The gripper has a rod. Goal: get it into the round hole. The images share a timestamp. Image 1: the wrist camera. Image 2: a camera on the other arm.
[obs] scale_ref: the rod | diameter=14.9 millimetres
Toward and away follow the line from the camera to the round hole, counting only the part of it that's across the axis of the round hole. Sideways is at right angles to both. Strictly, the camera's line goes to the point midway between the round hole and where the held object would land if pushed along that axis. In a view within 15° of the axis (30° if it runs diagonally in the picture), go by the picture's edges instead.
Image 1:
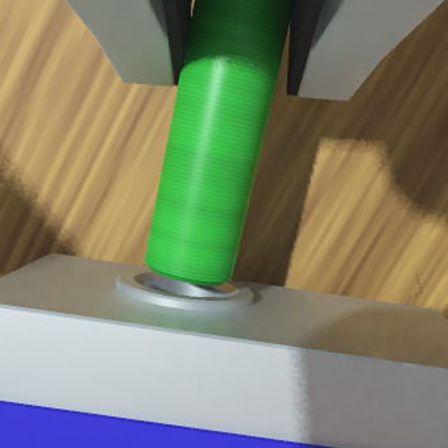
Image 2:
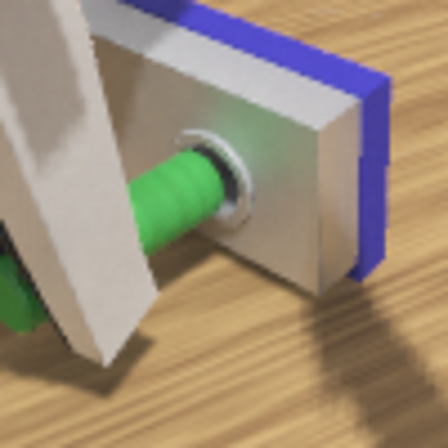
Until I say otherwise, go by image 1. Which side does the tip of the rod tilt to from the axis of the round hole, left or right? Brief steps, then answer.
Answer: Tip at (187, 274)
30 mm back along its center line: (225, 92)
If it were straight, that would be at (210, 89)
The difference has a component of 15.7 px right
At about 6.39 px/mm, that's 15.7 / 6.39 = 2.5 mm
Its rear end leans asin(2.5 / 30) = 5° that way, so its tip points left
=> Left
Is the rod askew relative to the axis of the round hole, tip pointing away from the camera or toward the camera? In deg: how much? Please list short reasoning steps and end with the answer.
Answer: If it were straight, the rod would be seen about 79° from end-on
It's seen about 78° from end-on
Its rear end leans 79 - 78 = 1° toward the camera, so its tip points away from the camera
=> 1° away
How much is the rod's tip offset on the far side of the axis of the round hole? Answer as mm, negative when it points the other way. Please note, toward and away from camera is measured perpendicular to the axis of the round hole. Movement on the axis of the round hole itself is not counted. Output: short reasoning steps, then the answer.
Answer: Image 1: tip at (187, 274), round hole at (186, 283)
Image 2: tip at (202, 180), round hole at (208, 180)
Let g be the gap along the axis, d the offset away from image 1's camera, and s the offset to the right in image 1
s ≈ -0.1 mm
In image 1 it looks 1.6 mm out along the axis: 0.98 g + 0.21 d = 1.6
In image 2 it looks -0.7 mm across the axis (down is positive): 0.75 d - 0.66 s = -0.7
Solving: g = 1.9 mm, d = -1.0 mm
=> -1.0
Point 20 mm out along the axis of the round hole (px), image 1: (201, 165)
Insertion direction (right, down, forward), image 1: [-0.15, 0.96, 0.24]
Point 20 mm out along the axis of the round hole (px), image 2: (144, 226)
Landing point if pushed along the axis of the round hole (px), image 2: (208, 176)
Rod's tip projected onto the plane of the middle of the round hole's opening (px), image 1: (185, 285)
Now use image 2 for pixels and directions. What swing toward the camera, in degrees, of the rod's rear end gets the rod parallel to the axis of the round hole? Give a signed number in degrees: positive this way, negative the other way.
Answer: +3
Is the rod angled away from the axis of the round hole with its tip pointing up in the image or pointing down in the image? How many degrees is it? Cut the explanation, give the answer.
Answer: 4° down
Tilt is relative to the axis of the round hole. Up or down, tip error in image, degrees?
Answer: Down 4°
